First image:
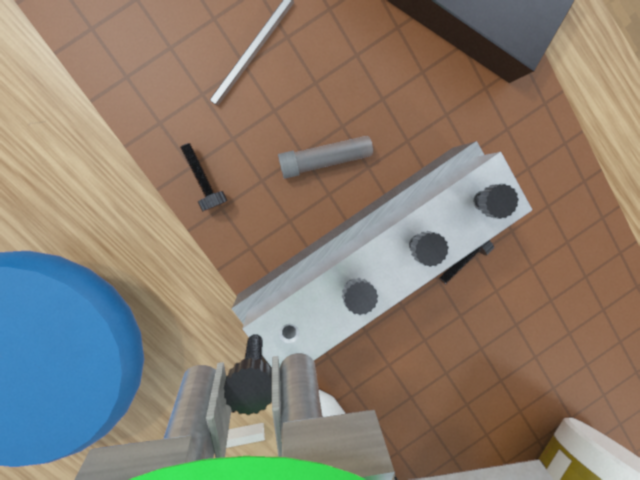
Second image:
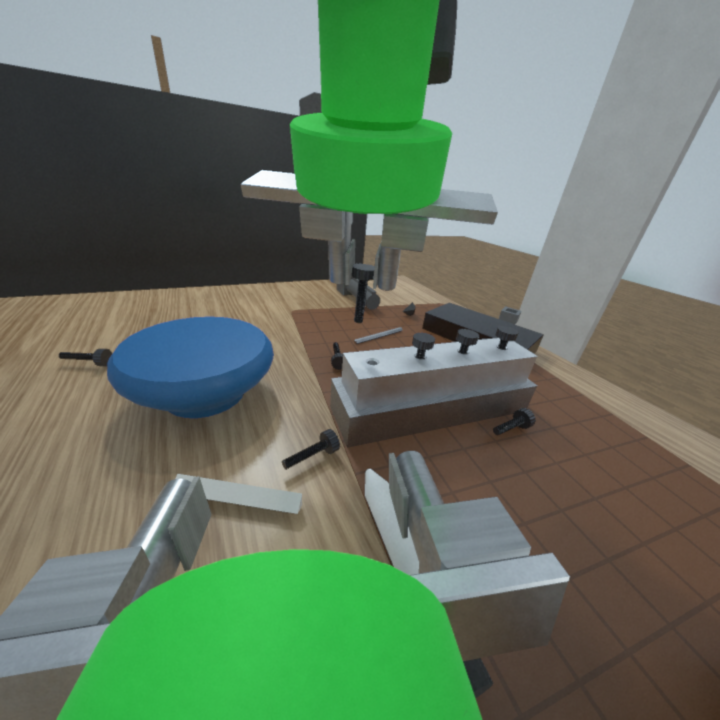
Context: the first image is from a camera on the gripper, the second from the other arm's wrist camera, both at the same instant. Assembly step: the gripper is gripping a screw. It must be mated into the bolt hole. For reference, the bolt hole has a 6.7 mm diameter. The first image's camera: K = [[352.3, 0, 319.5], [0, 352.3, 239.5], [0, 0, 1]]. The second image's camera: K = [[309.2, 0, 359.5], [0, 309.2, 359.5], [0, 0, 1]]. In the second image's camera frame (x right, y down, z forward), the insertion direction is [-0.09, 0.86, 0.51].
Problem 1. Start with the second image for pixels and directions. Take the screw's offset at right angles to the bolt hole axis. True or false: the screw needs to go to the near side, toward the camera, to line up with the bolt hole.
True
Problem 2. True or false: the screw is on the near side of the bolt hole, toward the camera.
False
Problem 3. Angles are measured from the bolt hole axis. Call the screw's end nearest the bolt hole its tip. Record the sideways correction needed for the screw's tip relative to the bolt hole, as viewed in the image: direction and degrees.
Right, 2°
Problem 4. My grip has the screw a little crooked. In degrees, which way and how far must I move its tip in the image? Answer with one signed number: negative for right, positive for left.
-2°
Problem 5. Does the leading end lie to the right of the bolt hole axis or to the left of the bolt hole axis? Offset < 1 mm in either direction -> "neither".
Left
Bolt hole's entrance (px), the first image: (289, 333)
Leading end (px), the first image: (255, 341)
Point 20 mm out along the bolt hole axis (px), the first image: (290, 353)
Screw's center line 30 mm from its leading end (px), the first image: (250, 383)
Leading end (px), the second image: (358, 321)
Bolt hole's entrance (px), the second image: (372, 361)
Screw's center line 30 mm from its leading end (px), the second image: (364, 274)
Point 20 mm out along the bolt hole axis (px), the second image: (375, 333)
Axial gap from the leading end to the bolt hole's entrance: 22.5 mm
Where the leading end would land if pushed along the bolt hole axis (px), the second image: (355, 352)
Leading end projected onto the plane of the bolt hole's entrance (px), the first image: (259, 319)
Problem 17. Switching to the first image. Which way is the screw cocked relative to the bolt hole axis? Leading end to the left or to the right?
Left
